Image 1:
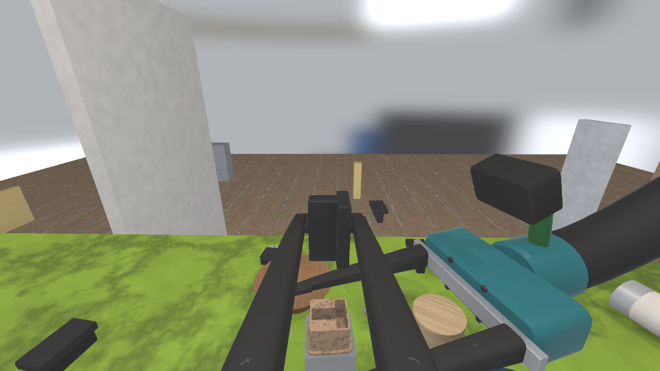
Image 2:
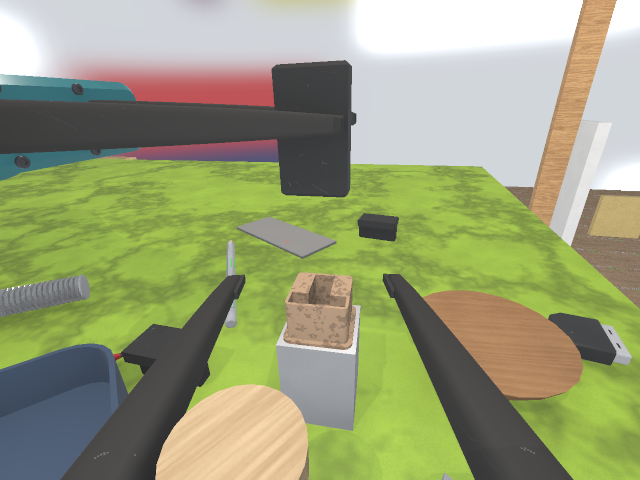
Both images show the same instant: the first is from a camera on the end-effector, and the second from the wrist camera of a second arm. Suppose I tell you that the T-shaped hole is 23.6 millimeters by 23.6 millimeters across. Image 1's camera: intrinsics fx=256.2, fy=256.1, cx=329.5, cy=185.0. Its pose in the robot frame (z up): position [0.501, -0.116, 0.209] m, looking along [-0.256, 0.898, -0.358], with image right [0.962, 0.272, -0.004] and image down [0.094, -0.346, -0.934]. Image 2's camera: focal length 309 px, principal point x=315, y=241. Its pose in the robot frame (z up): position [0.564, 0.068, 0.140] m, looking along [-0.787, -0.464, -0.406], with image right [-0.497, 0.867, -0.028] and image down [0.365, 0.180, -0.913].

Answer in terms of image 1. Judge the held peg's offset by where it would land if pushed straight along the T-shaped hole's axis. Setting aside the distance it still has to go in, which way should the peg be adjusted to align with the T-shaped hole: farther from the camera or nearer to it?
Nearer
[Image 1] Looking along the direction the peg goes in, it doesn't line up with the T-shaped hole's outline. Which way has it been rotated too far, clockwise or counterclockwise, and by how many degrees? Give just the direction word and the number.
clockwise 3
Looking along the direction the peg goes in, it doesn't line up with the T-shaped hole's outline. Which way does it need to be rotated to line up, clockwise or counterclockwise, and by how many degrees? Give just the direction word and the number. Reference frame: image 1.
counterclockwise 3
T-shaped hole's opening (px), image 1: x=329, y=313
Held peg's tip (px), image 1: x=328, y=257
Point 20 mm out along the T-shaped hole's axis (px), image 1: x=328, y=290
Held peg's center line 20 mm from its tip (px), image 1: x=328, y=229
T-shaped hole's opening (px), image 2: x=320, y=288
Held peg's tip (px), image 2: x=321, y=188
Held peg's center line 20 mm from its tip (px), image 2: x=319, y=132
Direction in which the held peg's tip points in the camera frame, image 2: [0.03, 0.91, 0.42]
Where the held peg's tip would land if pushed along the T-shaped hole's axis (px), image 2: x=323, y=288
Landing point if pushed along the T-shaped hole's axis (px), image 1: x=328, y=312
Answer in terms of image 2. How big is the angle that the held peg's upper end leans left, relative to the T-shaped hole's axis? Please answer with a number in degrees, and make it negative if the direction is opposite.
0
